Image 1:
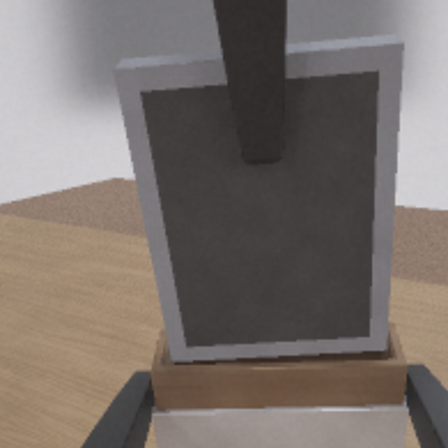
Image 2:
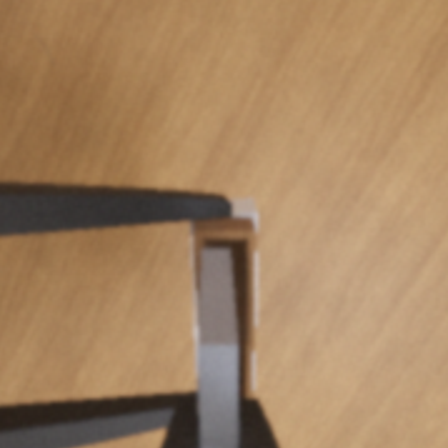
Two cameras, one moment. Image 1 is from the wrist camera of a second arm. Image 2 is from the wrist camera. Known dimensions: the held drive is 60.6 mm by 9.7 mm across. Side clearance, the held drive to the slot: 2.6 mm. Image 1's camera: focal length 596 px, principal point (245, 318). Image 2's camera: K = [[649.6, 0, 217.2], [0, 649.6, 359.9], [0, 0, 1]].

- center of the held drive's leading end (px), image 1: (277, 346)
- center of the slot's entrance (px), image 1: (276, 345)
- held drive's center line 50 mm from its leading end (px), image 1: (265, 180)
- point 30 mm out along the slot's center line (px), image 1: (274, 254)
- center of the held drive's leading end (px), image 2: (217, 329)
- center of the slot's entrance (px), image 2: (226, 325)
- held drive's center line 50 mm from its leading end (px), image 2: (218, 396)
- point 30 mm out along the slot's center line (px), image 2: (228, 364)
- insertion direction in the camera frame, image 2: [-0.02, -0.47, 0.88]
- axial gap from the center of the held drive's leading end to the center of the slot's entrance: 2 mm
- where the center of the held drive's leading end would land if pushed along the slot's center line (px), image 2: (217, 326)
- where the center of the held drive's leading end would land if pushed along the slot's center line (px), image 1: (277, 351)
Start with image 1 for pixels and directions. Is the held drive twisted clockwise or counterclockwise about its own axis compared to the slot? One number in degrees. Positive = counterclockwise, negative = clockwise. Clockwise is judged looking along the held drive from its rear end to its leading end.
0
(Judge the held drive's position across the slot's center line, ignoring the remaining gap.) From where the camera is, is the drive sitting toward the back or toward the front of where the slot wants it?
front
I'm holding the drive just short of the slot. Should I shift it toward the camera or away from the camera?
I should shift it away from the camera.
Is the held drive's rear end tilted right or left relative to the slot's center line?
left
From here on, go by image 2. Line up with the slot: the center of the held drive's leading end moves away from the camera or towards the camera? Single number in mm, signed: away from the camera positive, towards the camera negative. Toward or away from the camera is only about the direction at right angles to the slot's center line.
0
